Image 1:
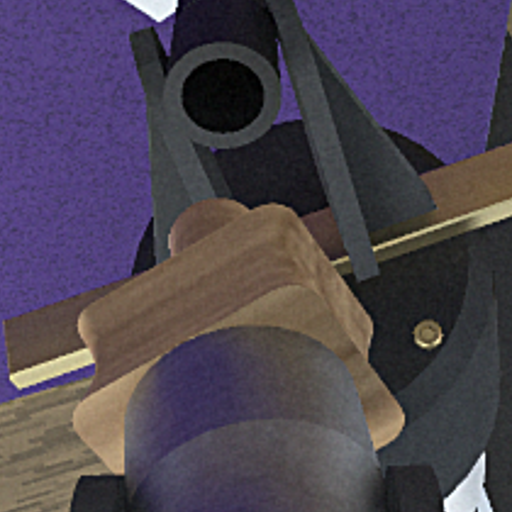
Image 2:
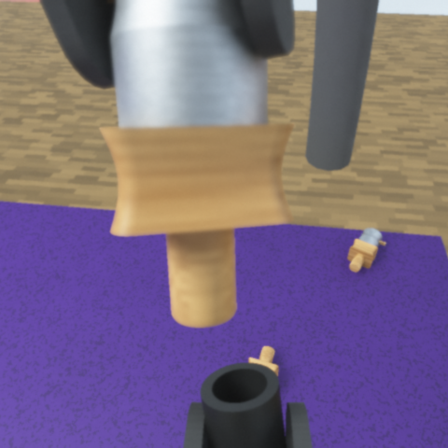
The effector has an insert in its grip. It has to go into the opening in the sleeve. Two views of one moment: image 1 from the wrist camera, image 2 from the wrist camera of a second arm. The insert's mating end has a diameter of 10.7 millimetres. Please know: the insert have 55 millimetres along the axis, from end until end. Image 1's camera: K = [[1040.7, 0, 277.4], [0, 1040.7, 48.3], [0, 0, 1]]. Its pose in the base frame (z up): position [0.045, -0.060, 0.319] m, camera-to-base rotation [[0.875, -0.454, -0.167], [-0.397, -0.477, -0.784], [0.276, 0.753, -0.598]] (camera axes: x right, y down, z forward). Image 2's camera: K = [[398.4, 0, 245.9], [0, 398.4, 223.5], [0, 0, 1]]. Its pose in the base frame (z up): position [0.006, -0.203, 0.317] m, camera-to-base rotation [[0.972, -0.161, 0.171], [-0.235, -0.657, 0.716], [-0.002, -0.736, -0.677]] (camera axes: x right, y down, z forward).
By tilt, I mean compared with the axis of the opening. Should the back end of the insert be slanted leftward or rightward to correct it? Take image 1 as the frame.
It should be slanted leftward.
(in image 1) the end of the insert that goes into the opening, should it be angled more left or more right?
right
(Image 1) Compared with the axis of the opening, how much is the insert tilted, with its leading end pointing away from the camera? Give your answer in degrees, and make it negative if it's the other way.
1
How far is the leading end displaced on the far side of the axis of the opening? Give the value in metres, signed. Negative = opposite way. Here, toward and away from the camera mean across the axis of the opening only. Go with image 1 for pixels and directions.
0.0085
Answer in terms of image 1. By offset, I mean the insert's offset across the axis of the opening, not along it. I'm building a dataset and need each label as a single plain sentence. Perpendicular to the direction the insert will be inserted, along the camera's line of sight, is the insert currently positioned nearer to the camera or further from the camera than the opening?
It is positioned further from the camera.
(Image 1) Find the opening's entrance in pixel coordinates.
(222, 96)
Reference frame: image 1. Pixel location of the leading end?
(215, 235)
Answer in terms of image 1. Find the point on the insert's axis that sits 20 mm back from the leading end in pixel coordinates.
(231, 347)
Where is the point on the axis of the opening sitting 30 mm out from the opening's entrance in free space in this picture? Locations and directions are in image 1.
(218, 224)
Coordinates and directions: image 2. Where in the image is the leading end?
(204, 312)
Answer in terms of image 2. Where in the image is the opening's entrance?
(239, 384)
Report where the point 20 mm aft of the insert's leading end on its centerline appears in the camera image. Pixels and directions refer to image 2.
(198, 193)
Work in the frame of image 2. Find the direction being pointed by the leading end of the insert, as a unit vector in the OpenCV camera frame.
[0.02, 0.97, 0.24]
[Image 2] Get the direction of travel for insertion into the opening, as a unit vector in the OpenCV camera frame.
[0.12, 0.97, 0.22]
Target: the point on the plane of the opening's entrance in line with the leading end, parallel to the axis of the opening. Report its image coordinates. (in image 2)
(220, 413)
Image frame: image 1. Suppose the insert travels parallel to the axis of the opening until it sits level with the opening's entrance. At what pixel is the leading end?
(218, 153)
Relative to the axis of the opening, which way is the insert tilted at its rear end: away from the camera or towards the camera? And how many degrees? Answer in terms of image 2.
towards, 2°
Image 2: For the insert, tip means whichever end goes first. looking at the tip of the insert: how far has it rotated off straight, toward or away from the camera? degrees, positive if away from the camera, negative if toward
+2°
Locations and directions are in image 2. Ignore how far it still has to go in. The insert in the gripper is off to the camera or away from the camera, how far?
To the camera, 7.3 mm.
